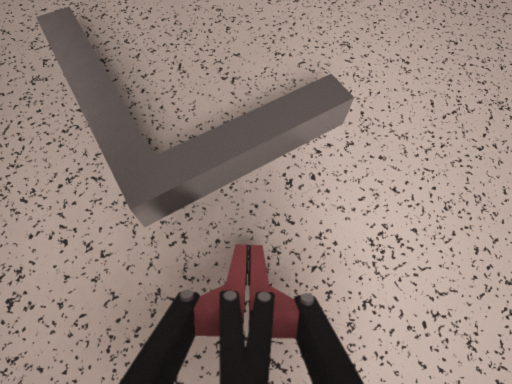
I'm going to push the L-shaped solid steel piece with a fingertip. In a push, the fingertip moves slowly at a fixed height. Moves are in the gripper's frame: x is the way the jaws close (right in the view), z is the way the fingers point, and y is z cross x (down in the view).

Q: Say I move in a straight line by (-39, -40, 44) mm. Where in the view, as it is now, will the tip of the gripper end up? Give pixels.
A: (181, 147)

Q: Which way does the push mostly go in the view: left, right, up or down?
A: up

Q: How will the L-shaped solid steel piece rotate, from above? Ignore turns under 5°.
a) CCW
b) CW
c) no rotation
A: c

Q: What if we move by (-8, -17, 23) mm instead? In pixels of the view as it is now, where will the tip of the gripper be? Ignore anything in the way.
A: (234, 202)

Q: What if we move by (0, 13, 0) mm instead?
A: (247, 278)

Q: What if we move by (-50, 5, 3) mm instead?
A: (145, 258)
